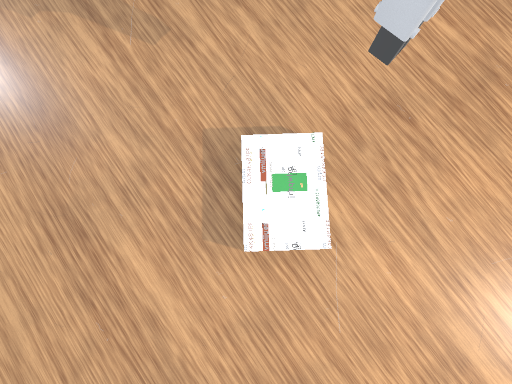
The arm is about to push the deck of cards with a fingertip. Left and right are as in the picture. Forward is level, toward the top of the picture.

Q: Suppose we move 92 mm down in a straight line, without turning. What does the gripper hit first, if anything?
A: The table
